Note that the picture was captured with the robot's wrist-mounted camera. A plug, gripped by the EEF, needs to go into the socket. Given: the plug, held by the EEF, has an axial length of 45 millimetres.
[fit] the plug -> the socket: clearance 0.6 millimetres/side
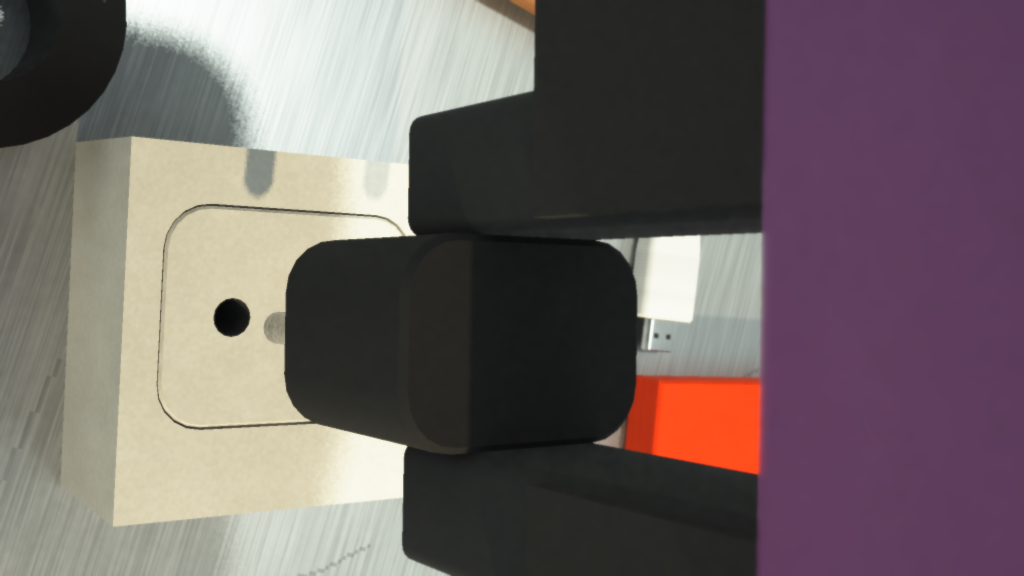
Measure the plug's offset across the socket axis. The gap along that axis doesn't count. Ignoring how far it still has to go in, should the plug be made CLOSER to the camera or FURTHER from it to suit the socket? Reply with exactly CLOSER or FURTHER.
CLOSER
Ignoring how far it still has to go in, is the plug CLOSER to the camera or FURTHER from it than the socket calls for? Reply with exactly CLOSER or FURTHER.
FURTHER
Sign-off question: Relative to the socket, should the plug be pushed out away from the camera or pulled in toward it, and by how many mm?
In toward the camera, 1.2 mm
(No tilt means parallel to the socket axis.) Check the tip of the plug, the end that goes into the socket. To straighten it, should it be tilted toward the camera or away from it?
Toward the camera
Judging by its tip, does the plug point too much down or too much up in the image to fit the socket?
down
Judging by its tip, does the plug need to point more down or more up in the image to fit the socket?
up
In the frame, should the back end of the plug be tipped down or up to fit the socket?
down
